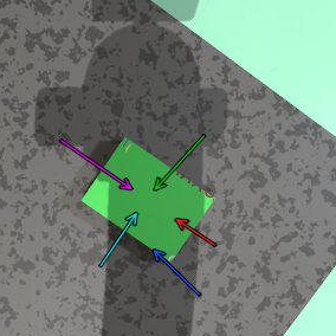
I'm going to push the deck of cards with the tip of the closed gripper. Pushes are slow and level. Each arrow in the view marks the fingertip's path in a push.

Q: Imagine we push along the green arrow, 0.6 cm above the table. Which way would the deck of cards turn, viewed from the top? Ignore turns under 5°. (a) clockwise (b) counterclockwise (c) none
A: c
